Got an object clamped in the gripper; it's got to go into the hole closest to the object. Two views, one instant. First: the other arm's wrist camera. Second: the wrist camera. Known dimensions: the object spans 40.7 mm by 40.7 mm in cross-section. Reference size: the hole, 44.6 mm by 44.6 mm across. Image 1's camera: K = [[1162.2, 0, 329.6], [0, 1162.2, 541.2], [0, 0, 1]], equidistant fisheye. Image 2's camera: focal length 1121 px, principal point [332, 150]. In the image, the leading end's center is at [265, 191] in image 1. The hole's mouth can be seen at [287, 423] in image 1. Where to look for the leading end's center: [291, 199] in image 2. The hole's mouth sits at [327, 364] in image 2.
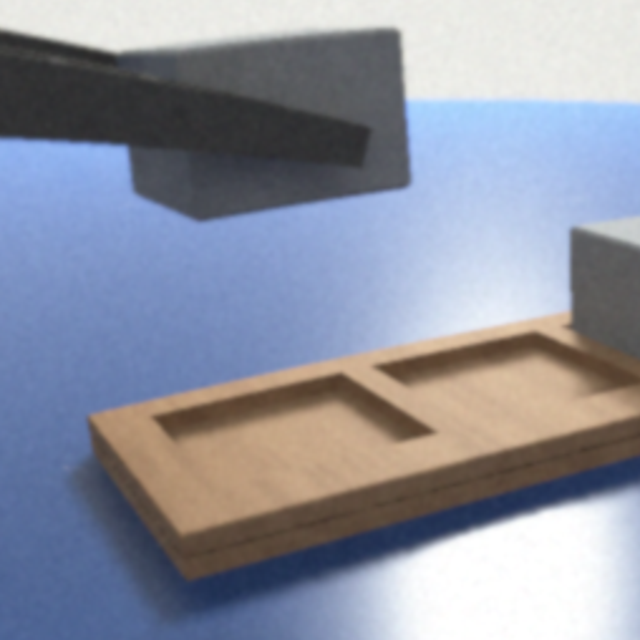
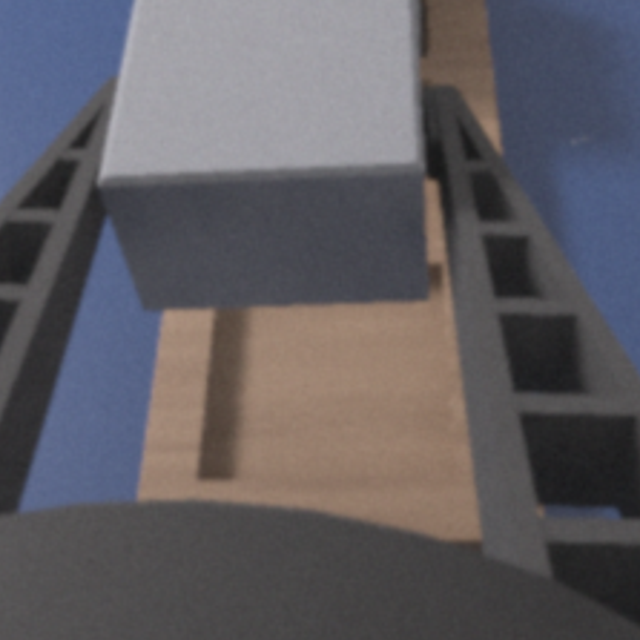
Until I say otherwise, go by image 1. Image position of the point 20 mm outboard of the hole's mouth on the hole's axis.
[277, 327]

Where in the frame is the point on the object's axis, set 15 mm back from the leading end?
[257, 113]

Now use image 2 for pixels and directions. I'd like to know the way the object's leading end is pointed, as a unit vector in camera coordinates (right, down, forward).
[0.08, 0.67, 0.74]

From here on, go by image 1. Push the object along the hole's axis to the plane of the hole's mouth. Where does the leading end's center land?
[288, 420]

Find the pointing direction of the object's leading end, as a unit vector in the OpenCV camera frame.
[0.08, 0.89, 0.45]

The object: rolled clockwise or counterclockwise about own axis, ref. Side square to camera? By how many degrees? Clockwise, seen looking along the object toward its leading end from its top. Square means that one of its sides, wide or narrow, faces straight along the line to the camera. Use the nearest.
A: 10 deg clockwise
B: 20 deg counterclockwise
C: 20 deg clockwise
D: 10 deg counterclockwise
B

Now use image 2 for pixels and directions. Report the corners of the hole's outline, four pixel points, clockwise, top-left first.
[218, 270], [442, 262], [456, 474], [196, 480]

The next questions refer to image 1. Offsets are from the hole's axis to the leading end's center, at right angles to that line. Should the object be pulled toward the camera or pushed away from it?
pulled

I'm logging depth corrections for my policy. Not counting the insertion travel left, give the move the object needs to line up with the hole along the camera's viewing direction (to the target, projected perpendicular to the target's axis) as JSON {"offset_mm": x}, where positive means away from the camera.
{"offset_mm": -1.8}

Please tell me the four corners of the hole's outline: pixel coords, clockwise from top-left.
[149, 416], [341, 371], [439, 433], [218, 488]

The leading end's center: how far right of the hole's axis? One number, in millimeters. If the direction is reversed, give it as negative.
0.4

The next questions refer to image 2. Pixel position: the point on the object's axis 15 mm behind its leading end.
[280, 133]

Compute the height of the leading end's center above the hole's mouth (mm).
46.5

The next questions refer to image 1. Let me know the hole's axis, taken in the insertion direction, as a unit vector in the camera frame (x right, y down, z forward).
[0.08, 0.89, 0.45]

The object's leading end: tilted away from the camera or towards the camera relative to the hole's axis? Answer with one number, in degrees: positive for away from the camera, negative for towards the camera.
0

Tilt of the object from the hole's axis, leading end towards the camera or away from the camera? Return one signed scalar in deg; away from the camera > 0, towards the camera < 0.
0

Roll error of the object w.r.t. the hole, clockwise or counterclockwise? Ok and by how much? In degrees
0 deg

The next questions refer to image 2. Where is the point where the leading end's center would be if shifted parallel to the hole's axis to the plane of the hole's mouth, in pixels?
[319, 359]
